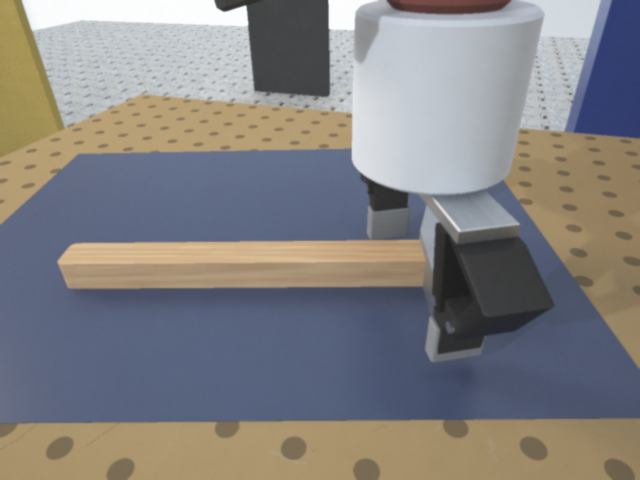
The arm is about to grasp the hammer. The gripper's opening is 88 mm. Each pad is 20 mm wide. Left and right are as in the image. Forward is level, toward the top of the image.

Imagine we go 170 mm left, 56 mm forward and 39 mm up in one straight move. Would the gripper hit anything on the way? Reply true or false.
false
